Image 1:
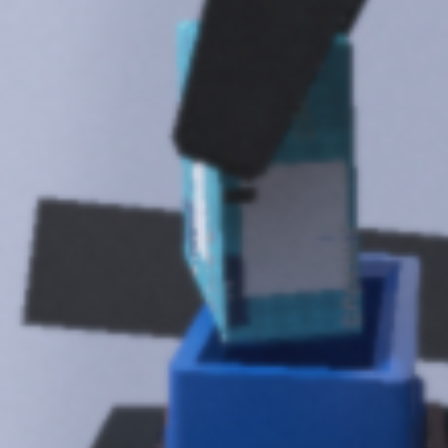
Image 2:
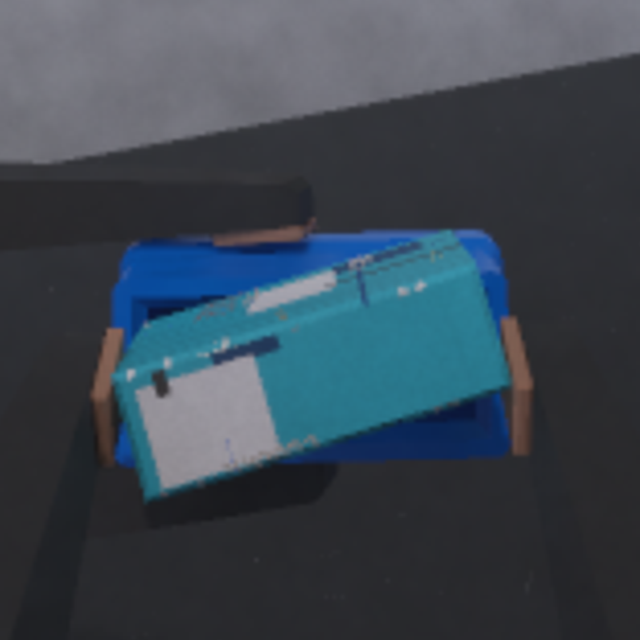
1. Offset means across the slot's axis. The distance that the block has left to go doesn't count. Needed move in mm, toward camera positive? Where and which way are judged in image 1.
0.9 mm

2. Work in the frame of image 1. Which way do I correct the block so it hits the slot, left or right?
right

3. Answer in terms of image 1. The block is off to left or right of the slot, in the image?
Left

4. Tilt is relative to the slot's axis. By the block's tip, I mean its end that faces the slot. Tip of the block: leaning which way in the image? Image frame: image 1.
Right

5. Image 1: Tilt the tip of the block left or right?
Left

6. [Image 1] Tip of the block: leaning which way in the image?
Right
